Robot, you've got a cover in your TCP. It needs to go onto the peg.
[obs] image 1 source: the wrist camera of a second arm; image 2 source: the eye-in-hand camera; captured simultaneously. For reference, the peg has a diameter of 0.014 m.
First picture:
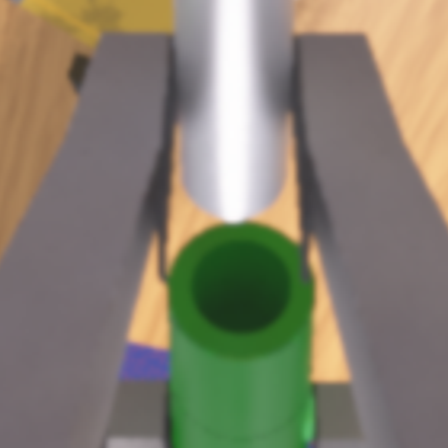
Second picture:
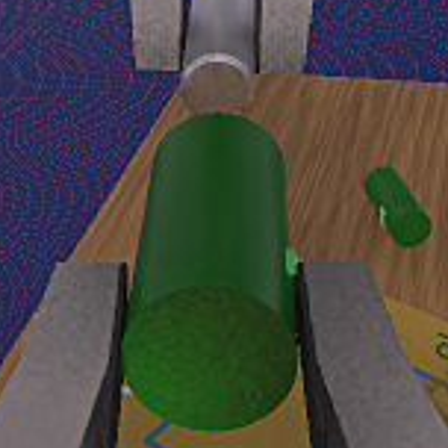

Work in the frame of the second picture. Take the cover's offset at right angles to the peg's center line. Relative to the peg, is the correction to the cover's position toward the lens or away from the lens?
Toward the lens
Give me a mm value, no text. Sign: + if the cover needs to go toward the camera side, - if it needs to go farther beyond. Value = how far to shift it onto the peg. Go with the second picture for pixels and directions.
0.9
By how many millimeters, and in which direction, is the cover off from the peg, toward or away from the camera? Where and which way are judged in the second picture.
0.9 mm away from the camera
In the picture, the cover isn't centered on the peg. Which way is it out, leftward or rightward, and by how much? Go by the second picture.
Rightward, 1.1 mm
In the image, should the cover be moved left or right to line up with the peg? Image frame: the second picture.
Left
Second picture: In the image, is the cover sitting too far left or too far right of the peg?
Right
